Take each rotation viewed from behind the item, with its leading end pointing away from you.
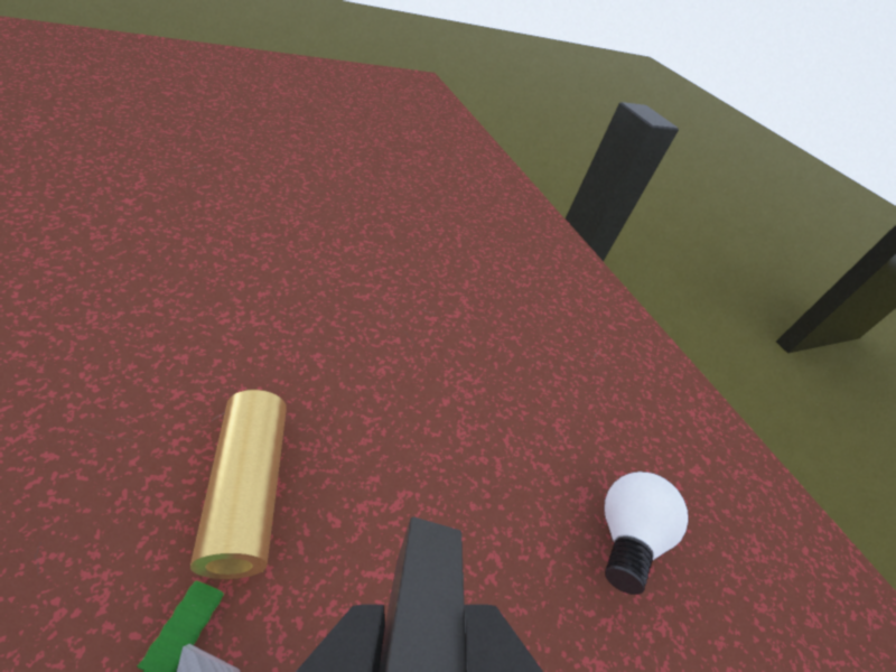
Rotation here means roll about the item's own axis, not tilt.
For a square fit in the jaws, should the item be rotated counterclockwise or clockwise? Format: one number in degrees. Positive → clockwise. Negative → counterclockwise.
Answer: -17
